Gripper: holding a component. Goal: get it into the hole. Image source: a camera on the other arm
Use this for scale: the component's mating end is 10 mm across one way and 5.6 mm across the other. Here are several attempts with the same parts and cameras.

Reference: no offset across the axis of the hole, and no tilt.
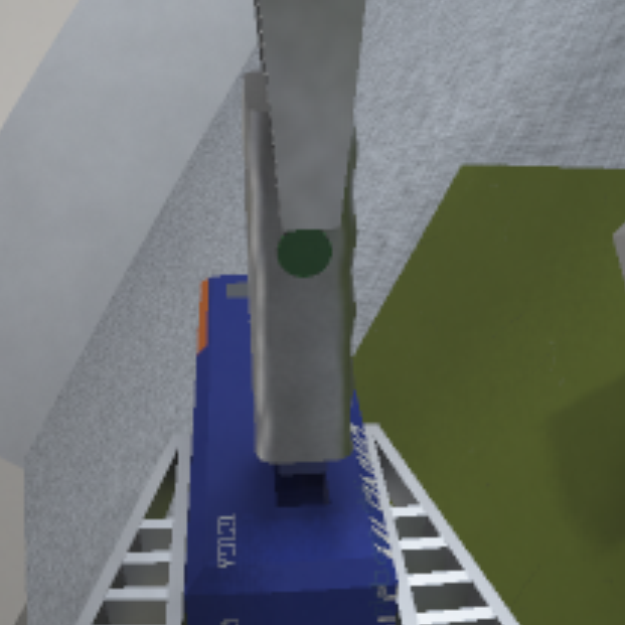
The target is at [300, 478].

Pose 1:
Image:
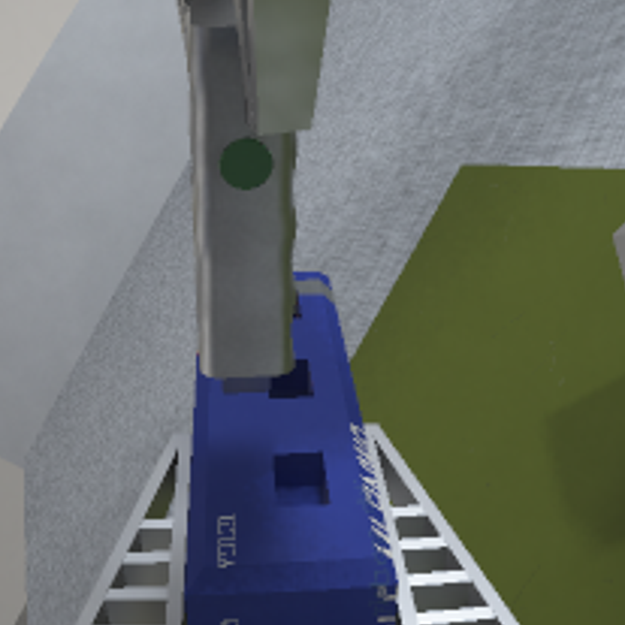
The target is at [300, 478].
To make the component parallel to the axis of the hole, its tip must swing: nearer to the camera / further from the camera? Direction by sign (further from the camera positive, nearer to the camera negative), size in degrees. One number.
-2
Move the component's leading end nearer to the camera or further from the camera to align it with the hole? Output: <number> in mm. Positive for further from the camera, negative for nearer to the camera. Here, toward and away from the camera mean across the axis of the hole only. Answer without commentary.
-7
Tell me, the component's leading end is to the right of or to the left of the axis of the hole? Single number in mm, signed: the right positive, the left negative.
-7
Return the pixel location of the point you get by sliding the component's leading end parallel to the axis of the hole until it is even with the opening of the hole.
[247, 448]
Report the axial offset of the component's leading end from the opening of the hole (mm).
12

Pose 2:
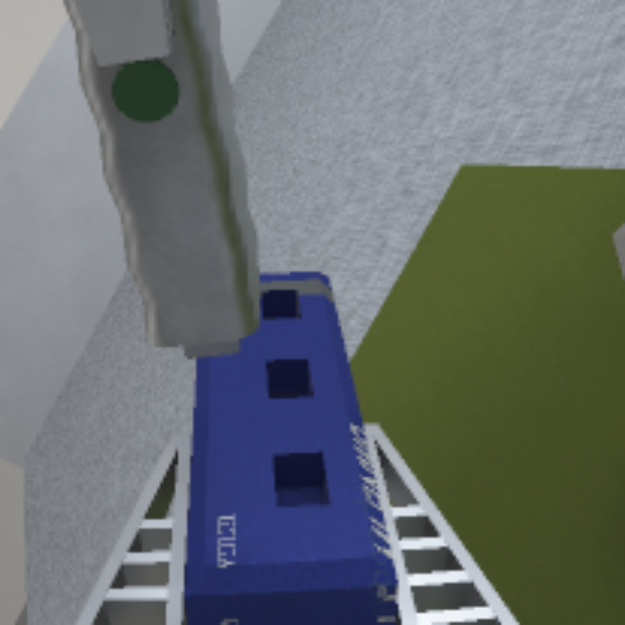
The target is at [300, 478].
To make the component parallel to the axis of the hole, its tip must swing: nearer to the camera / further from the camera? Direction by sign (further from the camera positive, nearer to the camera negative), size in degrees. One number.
-9
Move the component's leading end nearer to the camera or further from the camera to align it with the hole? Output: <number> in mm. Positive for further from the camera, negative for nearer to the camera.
6
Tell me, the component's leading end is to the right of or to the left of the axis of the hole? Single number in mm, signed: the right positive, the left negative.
-9
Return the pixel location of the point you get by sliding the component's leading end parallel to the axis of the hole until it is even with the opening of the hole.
[227, 513]
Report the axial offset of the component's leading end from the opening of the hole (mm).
25

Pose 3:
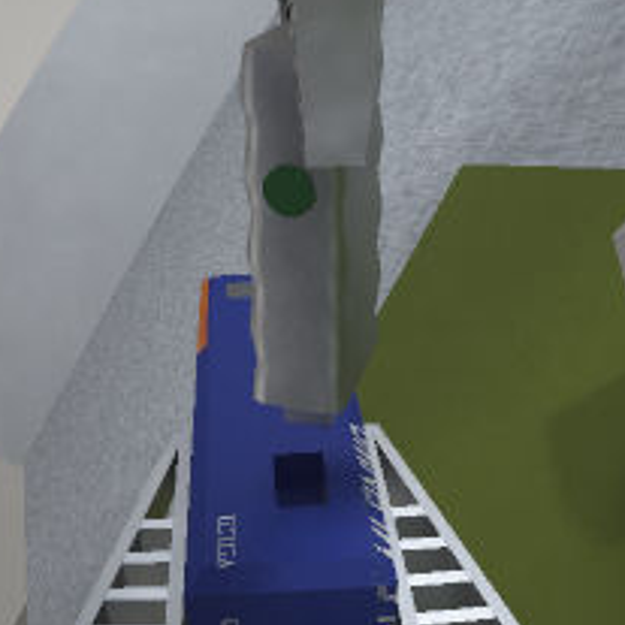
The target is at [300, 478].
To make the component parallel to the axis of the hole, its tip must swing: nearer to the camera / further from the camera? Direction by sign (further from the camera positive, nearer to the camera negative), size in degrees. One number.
0
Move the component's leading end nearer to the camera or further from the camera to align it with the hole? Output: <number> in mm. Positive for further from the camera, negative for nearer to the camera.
-2
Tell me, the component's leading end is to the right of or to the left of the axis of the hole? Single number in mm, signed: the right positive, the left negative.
2
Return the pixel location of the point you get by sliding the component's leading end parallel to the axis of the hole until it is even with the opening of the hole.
[319, 467]
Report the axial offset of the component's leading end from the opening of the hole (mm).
10

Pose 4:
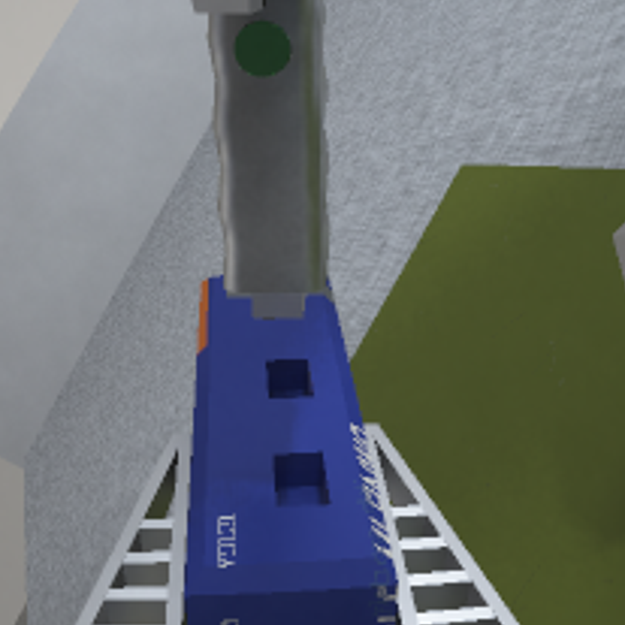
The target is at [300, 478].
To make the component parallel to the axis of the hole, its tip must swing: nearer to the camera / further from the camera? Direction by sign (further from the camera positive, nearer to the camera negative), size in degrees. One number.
0
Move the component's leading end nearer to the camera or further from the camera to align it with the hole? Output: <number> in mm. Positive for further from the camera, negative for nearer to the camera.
-3
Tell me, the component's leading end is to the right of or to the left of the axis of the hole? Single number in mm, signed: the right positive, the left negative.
-2
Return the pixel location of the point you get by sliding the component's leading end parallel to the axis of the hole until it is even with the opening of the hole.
[285, 463]
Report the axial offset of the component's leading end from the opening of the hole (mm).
24

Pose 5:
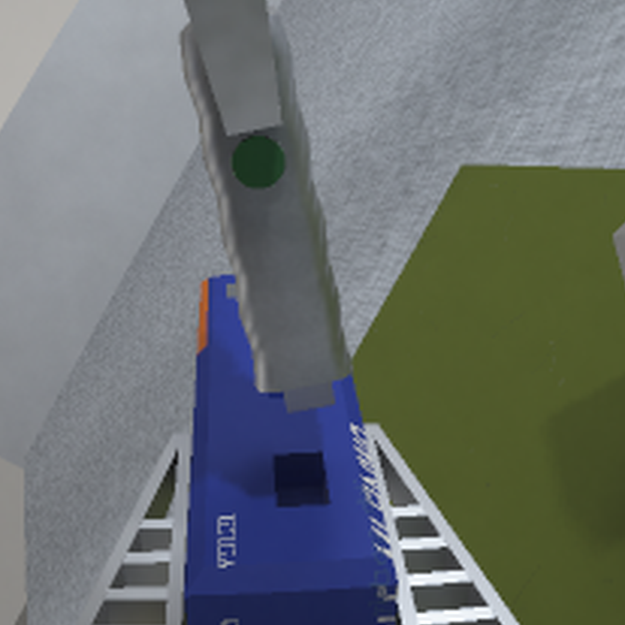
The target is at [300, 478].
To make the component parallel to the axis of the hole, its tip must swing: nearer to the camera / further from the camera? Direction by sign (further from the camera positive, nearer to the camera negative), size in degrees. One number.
5
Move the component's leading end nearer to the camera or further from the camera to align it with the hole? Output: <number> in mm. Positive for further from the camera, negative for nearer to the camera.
-2
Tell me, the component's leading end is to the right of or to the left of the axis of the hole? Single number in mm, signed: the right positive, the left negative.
1
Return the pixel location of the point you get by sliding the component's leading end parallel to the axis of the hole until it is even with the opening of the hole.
[309, 467]
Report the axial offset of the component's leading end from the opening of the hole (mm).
12

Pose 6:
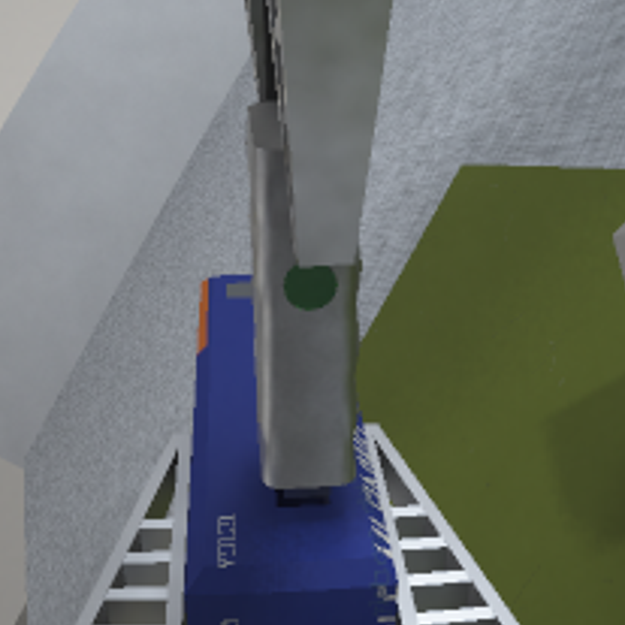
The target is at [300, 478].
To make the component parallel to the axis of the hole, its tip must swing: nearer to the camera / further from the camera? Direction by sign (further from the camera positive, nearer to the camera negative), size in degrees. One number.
0
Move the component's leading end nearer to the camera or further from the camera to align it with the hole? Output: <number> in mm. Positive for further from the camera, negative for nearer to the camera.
0
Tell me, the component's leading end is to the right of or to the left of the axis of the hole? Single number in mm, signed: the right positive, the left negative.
0
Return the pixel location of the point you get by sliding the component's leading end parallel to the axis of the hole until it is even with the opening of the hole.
[303, 478]
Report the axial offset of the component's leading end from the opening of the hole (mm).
1

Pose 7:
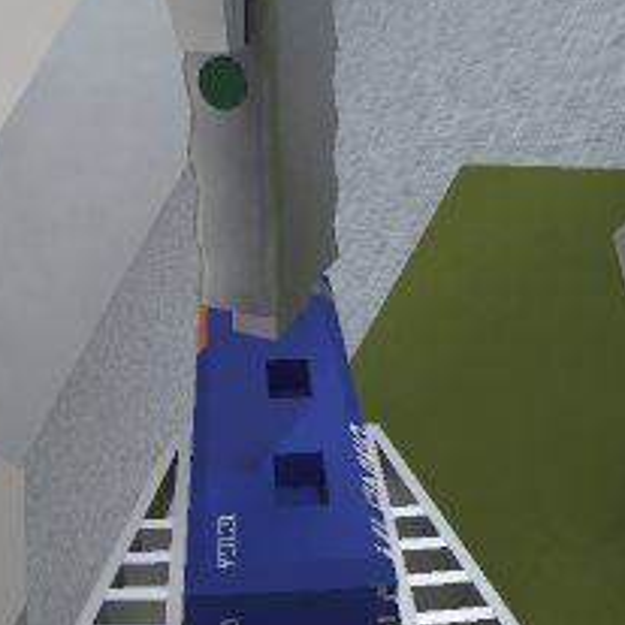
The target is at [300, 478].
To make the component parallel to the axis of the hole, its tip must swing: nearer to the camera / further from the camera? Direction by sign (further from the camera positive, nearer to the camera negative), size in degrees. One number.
0
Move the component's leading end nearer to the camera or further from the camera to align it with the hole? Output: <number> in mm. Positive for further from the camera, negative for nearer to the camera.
-6
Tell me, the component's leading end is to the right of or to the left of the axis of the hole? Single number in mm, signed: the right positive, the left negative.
-3
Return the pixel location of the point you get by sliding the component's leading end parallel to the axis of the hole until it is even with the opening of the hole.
[276, 449]
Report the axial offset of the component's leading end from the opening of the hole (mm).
20
